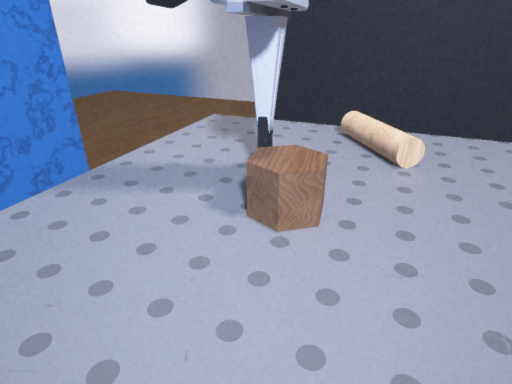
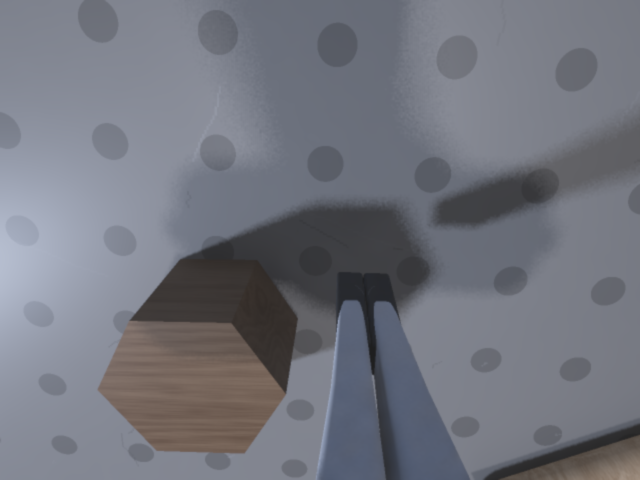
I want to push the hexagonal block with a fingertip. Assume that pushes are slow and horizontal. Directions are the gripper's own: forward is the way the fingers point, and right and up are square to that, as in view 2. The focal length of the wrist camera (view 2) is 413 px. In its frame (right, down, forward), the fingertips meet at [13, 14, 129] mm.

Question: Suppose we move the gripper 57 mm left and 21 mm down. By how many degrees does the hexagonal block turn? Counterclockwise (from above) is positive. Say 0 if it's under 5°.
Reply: 32

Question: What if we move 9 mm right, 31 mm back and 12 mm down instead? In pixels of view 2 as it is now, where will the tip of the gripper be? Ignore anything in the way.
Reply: [399, 389]
